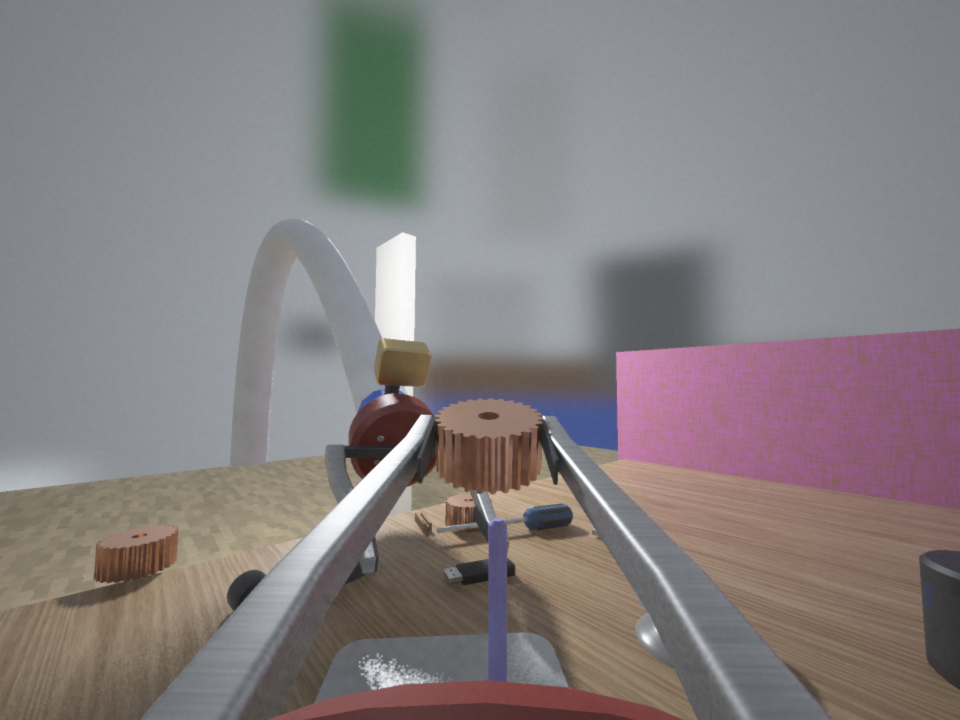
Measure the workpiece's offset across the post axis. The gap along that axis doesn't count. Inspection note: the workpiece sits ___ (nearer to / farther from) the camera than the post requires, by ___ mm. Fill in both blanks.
Nearer to, 3.0 mm

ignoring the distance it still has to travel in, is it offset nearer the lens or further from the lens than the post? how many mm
nearer the lens, 3.0 mm

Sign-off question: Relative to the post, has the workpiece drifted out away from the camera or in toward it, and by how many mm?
In toward the camera, 3.0 mm

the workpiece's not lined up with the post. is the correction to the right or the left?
to the right

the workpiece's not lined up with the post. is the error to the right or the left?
to the left

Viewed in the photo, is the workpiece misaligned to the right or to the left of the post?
Left

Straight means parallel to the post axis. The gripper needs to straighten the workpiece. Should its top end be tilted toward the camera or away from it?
away

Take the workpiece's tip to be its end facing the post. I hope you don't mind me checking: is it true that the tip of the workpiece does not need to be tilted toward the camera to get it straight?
No

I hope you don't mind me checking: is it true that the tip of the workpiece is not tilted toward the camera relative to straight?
Yes
